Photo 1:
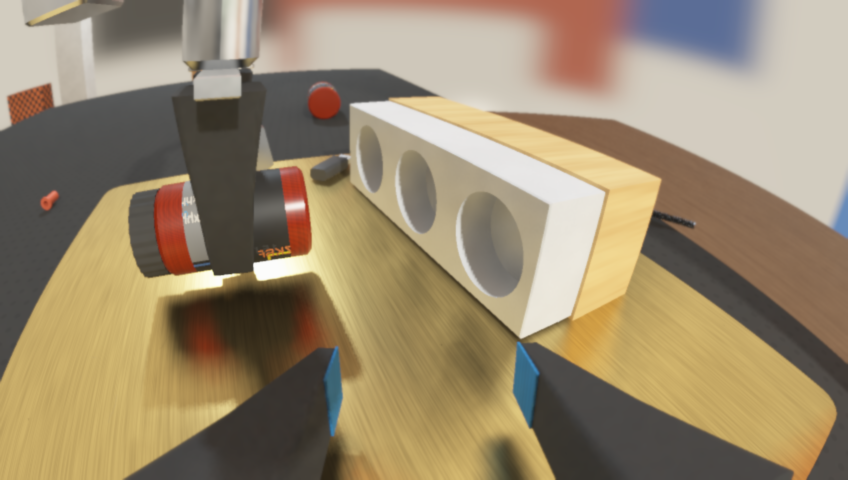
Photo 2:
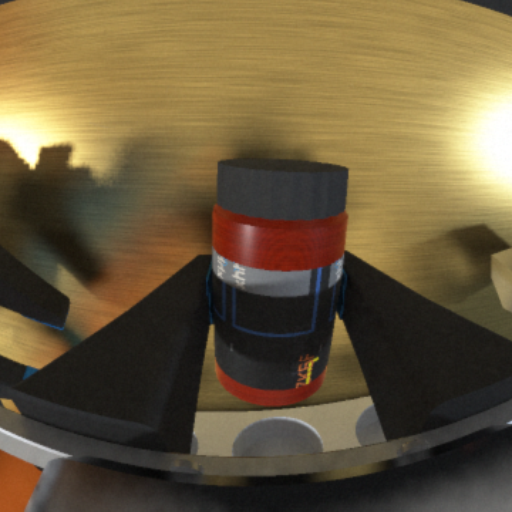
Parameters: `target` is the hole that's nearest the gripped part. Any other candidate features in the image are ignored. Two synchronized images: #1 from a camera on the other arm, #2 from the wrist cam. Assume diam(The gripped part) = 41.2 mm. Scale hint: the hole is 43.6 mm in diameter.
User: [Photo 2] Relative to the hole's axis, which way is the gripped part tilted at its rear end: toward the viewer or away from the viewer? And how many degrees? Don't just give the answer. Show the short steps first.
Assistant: If it were straight, the gripped part would be seen about 47° from end-on
It's seen about 48° from end-on
Its rear end leans 48 - 47 = 1° away from the viewer, so its leading end points toward the viewer
=> 1° away
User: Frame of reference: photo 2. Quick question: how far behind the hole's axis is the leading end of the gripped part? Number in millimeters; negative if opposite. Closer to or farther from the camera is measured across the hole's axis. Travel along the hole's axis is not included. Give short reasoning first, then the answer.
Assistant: Photo 2: leading end at (270, 371), hole at (277, 448)
Photo 1: leading end at (305, 209), hole at (414, 192)
Let g be the gap along the axis, d the offset away from photo 2's camera, and s the offset to the right in photo 2
s ≈ 0.7 mm
In photo 2 it looks 30.9 mm out along the axis: 0.55 g + 0.84 d = 30.9
In photo 1 it looks 50.7 mm out along the axis: 0.89 g + 0.18 d + 0.42 s = 50.7
Solving: g = 56.7 mm, d = -0.3 mm
=> -0.3
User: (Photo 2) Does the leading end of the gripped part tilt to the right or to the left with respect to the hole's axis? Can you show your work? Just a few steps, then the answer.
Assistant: Leading end at (270, 371)
50 mm back along its center line: (278, 253)
If it were straight, that would be at (259, 253)
The difference has a component of 19.0 px to the right
At about 3.17 px/mm, that's 19.0 / 3.17 = 6.0 mm
Its rear end leans asin(6.0 / 50) = 7° that way, so its leading end points to the left
=> Left
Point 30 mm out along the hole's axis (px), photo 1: (359, 201)
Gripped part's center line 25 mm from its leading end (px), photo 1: (251, 217)
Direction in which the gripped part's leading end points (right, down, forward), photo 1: [0.92, -0.15, 0.36]
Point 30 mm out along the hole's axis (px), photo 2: (273, 412)
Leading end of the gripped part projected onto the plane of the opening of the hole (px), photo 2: (278, 448)
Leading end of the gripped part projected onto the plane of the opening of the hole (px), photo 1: (413, 191)
